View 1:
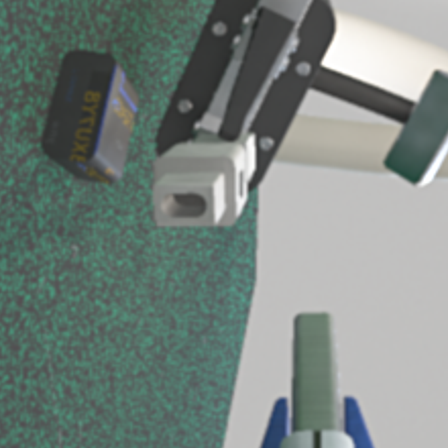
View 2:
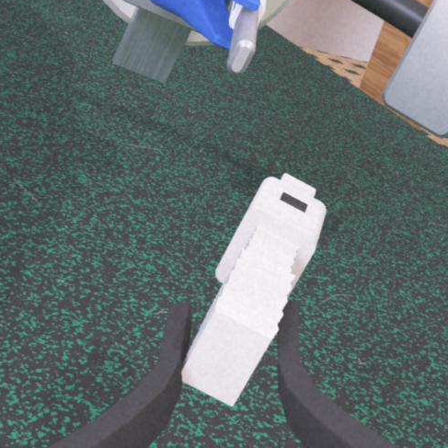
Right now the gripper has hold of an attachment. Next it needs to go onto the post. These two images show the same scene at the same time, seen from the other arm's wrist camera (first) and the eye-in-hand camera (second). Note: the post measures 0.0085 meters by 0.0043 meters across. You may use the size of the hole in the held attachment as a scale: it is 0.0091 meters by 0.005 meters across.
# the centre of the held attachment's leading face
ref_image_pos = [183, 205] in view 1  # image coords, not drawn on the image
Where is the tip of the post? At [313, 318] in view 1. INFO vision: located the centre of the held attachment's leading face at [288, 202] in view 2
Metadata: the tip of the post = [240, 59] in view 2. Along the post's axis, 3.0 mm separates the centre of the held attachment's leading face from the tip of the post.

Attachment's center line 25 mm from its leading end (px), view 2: [270, 246]
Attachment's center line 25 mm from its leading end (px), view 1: [204, 180]
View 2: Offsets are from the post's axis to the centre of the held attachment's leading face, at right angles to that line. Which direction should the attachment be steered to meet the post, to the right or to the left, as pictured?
It should be steered to the left.
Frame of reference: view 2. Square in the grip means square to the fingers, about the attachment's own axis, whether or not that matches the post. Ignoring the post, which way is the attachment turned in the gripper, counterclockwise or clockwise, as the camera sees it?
It's turned clockwise in the gripper.
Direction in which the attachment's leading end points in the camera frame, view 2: [0.10, -0.33, 0.94]
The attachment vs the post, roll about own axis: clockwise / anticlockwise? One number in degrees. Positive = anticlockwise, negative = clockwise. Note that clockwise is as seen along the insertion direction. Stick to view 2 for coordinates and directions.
1
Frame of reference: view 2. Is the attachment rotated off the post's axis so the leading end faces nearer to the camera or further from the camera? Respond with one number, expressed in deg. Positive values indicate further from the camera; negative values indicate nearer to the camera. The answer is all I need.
5
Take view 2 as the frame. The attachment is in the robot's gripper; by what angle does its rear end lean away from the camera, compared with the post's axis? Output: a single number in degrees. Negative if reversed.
-5
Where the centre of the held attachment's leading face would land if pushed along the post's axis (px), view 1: [181, 211]
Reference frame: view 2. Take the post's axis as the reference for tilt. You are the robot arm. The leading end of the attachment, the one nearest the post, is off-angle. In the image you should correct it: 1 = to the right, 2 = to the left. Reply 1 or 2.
2
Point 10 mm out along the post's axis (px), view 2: [238, 73]
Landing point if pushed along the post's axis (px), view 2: [288, 197]
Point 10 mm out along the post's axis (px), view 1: [313, 293]
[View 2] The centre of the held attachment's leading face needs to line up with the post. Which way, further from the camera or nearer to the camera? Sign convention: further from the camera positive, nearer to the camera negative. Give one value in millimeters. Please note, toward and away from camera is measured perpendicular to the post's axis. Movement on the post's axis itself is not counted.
-32.7
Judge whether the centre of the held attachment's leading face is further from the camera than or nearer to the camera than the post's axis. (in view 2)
Further
